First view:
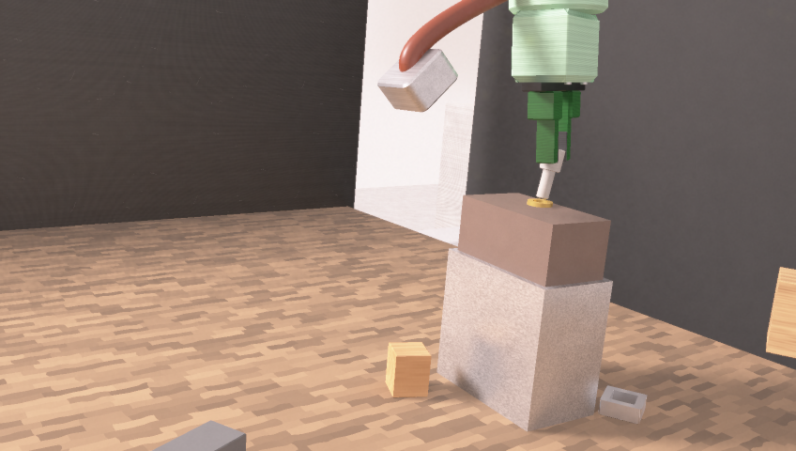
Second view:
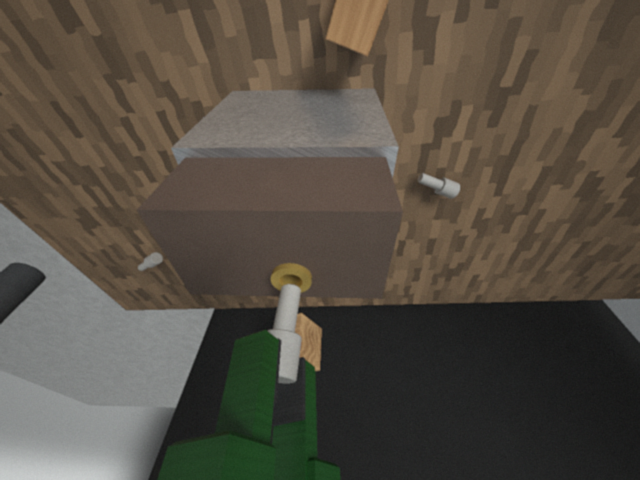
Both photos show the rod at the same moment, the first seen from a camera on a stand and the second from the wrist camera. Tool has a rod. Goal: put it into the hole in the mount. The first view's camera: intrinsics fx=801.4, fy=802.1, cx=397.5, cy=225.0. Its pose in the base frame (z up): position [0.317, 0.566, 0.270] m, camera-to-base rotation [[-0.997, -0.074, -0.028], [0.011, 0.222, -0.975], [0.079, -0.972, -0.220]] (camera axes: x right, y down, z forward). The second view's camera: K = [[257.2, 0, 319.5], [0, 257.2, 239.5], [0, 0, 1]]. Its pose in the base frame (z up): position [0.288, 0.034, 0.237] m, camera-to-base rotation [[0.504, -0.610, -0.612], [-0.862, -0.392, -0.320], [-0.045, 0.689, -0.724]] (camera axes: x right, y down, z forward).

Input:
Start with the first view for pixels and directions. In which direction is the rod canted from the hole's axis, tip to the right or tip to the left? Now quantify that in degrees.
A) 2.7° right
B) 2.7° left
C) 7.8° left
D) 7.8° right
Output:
C
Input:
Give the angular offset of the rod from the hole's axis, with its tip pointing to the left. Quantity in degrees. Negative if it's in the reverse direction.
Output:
7.8
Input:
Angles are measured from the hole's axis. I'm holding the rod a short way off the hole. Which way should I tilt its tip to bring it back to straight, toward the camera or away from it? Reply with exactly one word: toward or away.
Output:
away
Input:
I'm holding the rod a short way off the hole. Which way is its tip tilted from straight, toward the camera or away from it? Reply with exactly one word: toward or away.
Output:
toward
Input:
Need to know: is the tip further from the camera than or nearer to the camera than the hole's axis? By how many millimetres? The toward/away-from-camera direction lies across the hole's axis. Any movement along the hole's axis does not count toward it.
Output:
further, 1.3 mm
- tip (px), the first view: (542, 197)
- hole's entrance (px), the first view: (540, 201)
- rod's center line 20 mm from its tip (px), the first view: (549, 171)
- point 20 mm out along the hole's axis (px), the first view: (543, 173)
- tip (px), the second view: (291, 288)
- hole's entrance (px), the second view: (291, 281)
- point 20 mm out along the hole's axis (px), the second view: (284, 322)
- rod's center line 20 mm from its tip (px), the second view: (283, 333)
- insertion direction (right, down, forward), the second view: [0.04, -0.69, 0.72]
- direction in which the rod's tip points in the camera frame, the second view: [0.09, -0.78, 0.61]
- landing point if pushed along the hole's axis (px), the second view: (291, 284)
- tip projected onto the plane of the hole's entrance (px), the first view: (541, 200)
